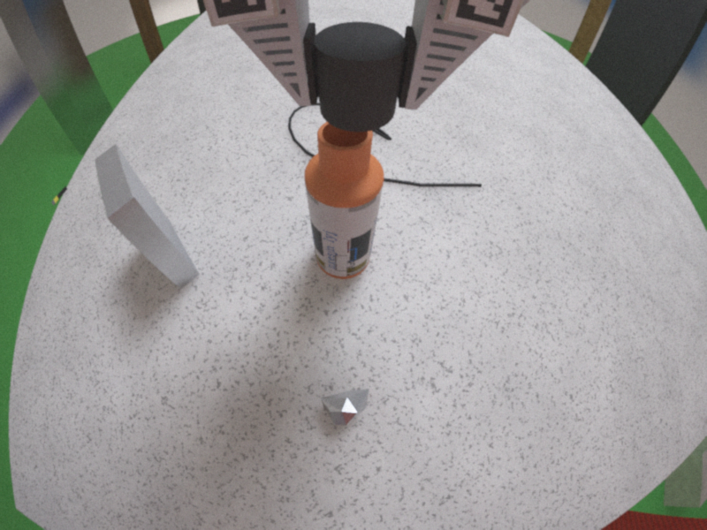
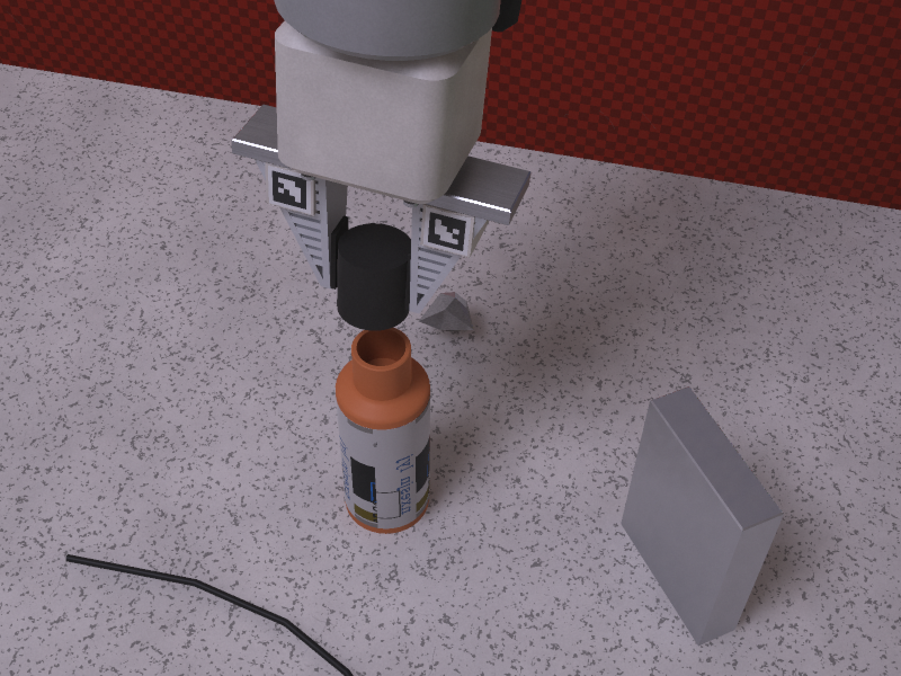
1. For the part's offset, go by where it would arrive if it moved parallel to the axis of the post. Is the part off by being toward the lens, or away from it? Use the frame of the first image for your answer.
Toward the lens, 4.7 mm.
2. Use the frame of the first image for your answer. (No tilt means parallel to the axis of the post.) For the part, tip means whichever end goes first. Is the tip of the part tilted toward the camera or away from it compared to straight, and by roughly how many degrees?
Away from the camera, 7°
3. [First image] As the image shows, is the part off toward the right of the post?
Yes
